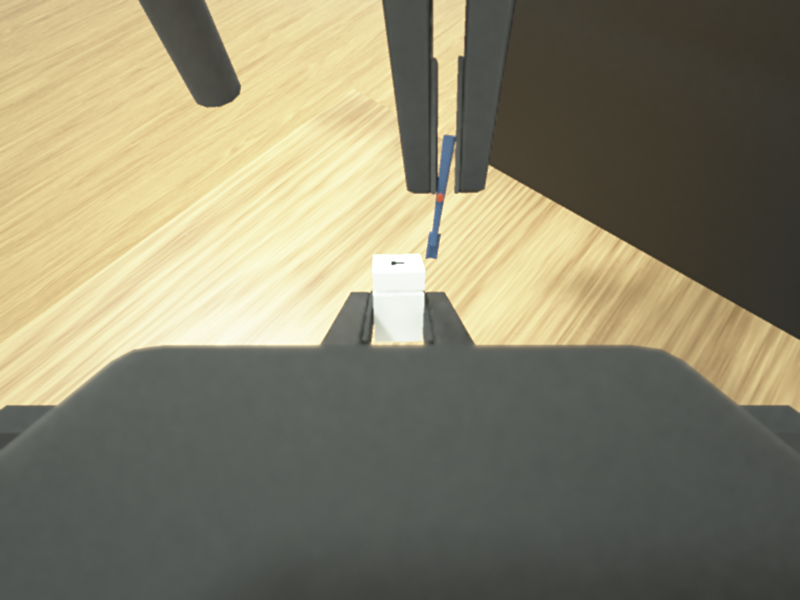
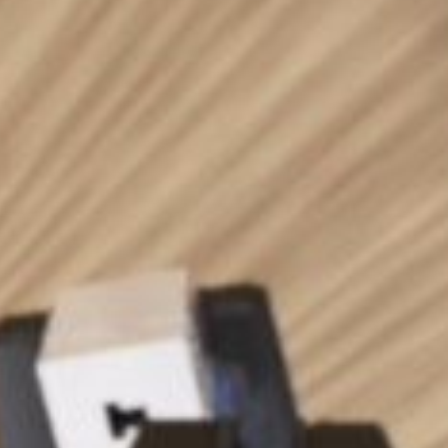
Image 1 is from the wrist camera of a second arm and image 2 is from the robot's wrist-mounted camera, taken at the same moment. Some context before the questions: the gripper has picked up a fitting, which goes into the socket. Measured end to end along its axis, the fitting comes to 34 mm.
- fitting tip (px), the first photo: x=431, y=257
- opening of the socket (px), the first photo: x=397, y=263
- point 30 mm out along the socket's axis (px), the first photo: x=397, y=153
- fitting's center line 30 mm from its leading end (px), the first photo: x=447, y=151
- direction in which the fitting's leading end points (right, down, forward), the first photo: [-0.10, 0.88, 0.46]
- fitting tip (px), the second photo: x=223, y=371
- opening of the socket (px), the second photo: x=127, y=418
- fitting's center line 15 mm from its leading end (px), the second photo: x=242, y=433
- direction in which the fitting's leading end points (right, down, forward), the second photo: [-0.17, -0.44, 0.88]
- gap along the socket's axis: 0.3 mm
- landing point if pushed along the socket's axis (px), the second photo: x=223, y=370
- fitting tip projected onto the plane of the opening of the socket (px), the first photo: x=431, y=258

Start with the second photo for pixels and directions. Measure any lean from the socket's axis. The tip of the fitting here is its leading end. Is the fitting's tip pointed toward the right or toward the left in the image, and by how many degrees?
Toward the left, 6°

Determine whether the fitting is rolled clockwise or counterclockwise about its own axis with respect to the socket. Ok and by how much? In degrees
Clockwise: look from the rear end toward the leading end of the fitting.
Can't tell exactly from this view: somewhere between 16° clockwise and 12° counterclockwise. I'd look again from closer, or from another side.

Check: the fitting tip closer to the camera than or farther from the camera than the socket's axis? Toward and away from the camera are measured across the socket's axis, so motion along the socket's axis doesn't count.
closer

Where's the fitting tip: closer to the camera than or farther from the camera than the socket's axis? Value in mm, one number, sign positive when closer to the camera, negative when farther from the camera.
+5.9

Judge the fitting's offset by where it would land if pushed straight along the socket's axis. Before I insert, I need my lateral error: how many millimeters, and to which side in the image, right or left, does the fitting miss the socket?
9.2 mm, right
